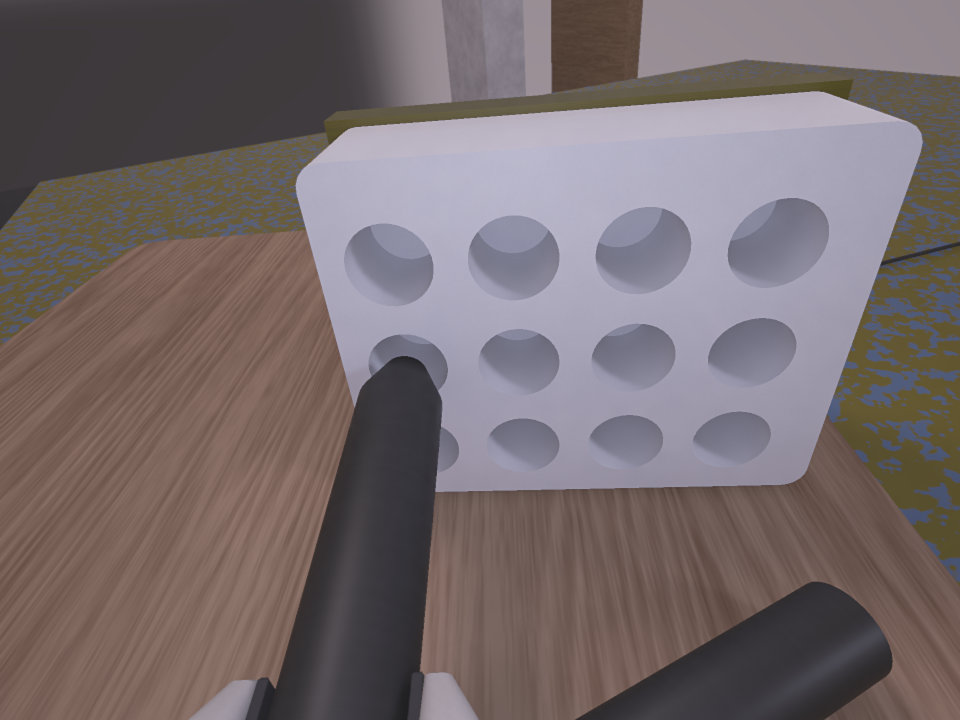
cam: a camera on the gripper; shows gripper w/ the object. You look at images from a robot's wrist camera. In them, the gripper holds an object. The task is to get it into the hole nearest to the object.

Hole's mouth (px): (408, 368)
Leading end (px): (405, 373)
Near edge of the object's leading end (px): (410, 356)
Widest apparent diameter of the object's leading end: 44 px
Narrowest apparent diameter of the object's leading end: 34 px
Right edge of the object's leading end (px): (427, 378)
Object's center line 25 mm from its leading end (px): (394, 434)
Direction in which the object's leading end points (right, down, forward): [0.00, -0.59, 0.81]
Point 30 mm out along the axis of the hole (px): (389, 438)
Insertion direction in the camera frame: [0.05, -0.57, 0.82]
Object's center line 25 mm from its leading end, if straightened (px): (390, 432)
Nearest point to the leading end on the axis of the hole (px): (407, 371)
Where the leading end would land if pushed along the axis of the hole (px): (406, 370)

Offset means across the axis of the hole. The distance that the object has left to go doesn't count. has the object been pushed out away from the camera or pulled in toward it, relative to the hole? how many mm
pushed out away from the camera, 0.9 mm

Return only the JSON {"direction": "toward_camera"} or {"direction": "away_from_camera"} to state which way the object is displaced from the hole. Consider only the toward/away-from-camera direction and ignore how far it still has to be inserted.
{"direction": "away_from_camera"}

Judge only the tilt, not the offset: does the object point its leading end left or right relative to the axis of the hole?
Left

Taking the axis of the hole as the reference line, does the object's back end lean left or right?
Right

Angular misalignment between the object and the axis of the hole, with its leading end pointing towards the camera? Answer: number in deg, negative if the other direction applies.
1
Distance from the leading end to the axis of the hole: 1.0 mm
